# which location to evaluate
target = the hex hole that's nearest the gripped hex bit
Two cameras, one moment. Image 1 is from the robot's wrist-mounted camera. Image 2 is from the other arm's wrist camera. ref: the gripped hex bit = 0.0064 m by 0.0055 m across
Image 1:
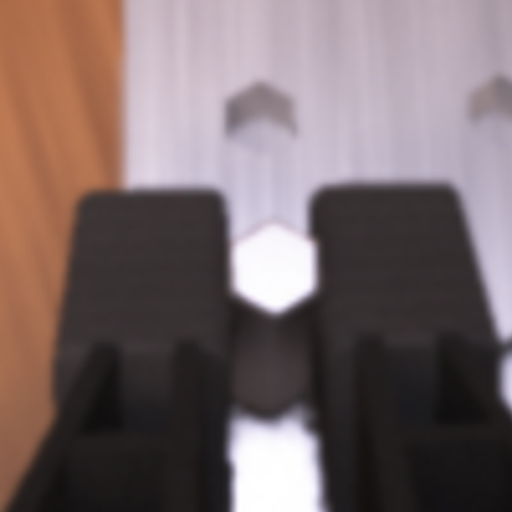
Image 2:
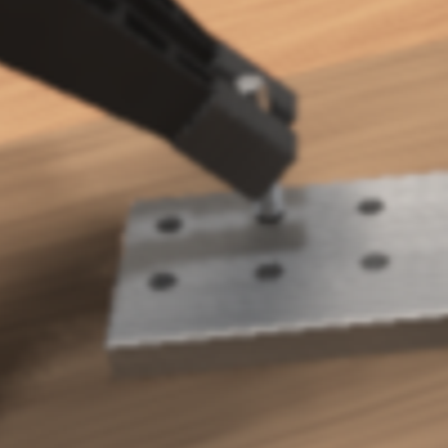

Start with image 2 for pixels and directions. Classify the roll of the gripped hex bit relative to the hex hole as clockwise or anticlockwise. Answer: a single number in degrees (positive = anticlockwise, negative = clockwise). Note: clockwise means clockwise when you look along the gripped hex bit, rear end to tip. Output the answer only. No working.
0
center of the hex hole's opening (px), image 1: (268, 377)
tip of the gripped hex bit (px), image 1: (267, 374)
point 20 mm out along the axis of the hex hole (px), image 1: (271, 312)
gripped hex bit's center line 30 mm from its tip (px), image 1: (274, 270)
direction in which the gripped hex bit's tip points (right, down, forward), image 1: [-0.01, 0.47, 0.88]
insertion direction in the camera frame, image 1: [-0.01, 0.48, 0.88]
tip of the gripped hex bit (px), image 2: (269, 211)
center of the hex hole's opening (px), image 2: (270, 216)
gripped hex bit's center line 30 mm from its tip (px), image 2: (249, 86)
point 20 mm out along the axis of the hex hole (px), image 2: (258, 134)
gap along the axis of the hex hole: 1.2 mm
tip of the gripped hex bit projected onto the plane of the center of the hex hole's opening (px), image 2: (270, 215)
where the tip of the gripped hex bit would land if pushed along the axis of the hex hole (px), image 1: (267, 378)
